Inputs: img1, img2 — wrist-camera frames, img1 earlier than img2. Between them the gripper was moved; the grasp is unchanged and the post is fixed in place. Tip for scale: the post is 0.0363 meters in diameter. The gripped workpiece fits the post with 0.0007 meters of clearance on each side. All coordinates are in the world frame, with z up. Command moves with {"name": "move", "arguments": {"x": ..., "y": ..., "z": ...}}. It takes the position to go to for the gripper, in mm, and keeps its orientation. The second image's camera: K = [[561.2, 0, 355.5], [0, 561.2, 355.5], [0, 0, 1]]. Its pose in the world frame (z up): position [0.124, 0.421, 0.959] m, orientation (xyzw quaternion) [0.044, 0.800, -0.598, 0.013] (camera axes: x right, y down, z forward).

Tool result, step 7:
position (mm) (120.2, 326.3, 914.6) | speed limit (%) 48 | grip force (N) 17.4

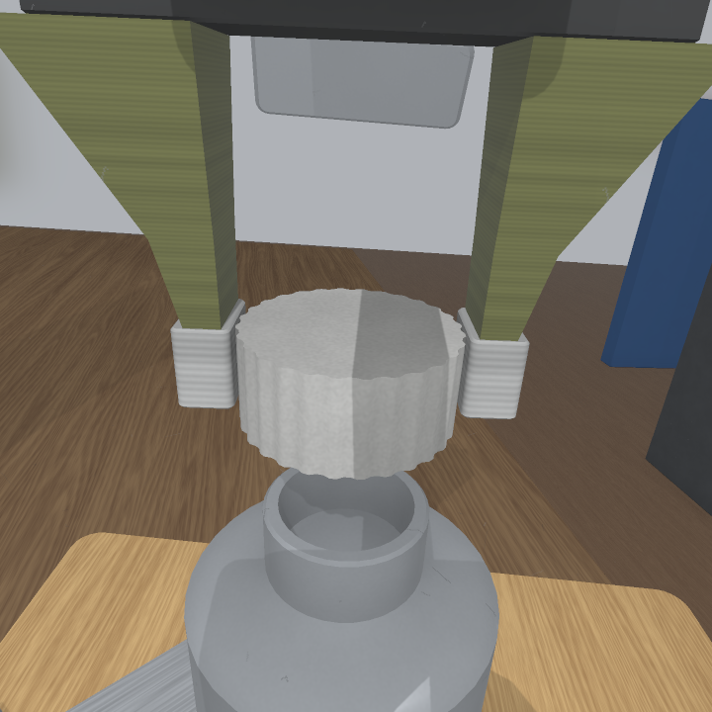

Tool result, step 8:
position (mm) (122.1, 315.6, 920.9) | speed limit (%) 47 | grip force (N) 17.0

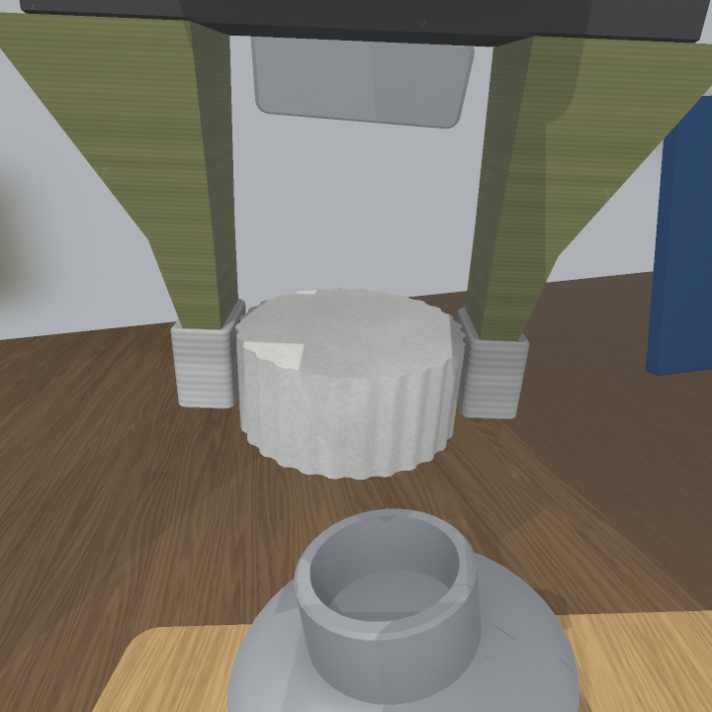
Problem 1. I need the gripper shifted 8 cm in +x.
{"name": "move", "arguments": {"x": 202.1, "y": 315.6, "z": 920.9}}
